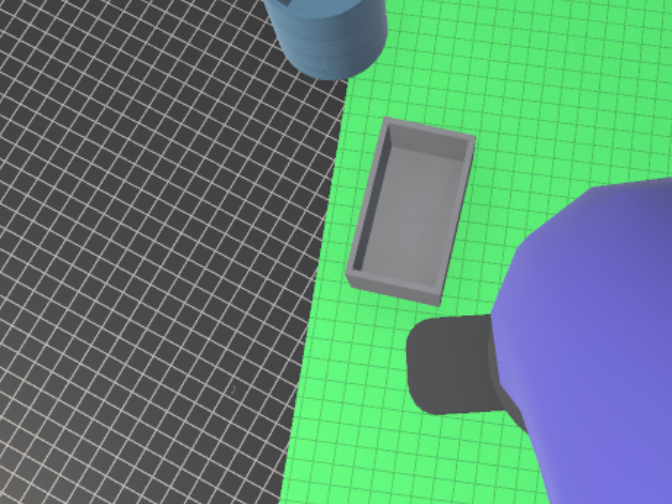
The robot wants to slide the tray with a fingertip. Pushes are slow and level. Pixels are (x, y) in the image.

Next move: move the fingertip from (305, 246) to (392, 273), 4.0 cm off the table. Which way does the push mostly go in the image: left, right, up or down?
right

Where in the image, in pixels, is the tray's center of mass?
(412, 215)

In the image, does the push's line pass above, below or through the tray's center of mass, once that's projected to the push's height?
Below it

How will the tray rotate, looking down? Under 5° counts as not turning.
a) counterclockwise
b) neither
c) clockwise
a
